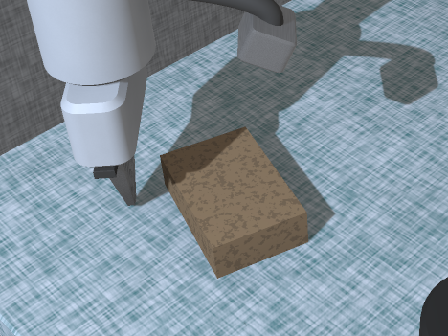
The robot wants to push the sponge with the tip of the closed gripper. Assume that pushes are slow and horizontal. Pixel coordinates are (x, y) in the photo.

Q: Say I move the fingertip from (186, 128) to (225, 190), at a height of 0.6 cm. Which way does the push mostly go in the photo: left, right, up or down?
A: down

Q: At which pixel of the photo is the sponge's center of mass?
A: (232, 197)

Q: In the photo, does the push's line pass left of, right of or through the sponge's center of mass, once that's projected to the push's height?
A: Through it

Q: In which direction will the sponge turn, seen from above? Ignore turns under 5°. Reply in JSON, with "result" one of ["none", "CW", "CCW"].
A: {"result": "none"}
